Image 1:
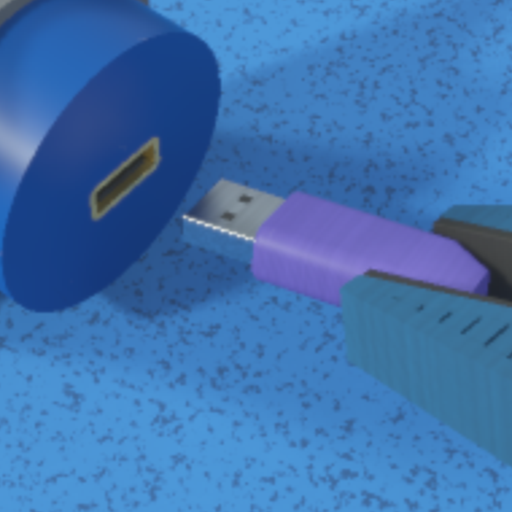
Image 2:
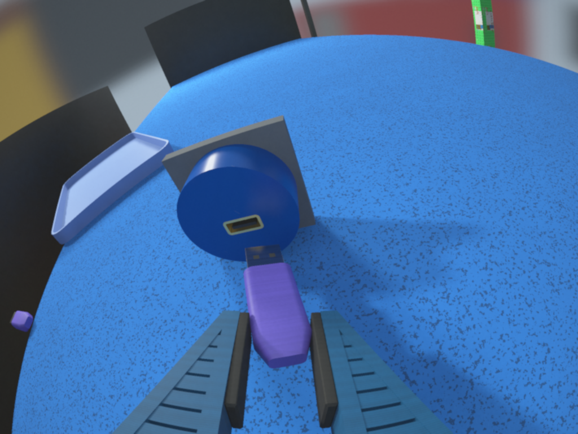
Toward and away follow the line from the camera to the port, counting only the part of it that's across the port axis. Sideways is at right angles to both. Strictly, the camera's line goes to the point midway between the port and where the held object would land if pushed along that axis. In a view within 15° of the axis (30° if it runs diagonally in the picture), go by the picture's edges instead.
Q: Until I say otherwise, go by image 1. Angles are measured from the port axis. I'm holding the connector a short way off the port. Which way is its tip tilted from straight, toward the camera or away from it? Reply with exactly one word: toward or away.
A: toward
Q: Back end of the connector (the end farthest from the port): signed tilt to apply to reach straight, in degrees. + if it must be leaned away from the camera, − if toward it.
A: -2°
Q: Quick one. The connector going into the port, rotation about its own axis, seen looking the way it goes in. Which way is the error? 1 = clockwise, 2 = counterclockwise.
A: 1
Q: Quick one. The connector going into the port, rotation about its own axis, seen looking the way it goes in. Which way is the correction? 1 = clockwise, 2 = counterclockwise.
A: 2
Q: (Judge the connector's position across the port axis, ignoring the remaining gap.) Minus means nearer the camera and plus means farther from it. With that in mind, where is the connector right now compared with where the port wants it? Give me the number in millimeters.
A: +8 mm
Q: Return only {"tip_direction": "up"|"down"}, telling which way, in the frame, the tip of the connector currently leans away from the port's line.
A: {"tip_direction": "down"}
